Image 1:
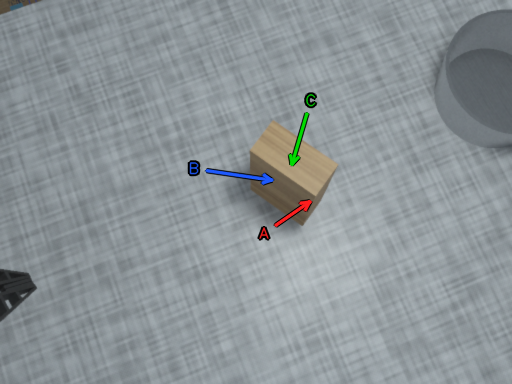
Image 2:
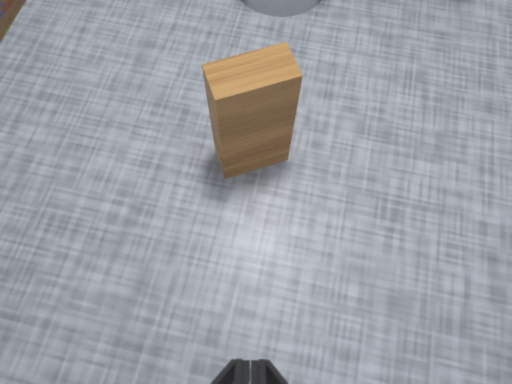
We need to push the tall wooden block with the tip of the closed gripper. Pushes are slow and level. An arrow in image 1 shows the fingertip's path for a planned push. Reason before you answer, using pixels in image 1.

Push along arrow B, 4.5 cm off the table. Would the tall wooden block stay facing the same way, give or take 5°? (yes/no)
Center of mass: (289, 178)
Path: (207, 170) to (271, 180)
Looking along the push, its line passes 0.1 cm left of the center of mass.
That leaves almost no lever to turn it.
Answer: yes
